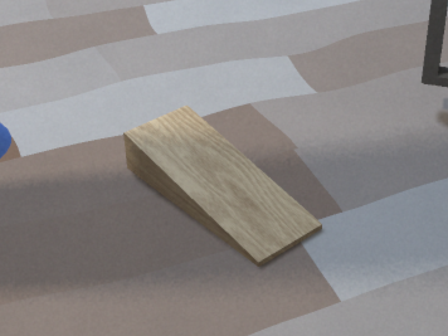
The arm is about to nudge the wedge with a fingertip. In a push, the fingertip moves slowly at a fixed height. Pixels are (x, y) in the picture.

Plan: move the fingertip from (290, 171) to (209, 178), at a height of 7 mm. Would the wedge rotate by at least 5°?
Yes.
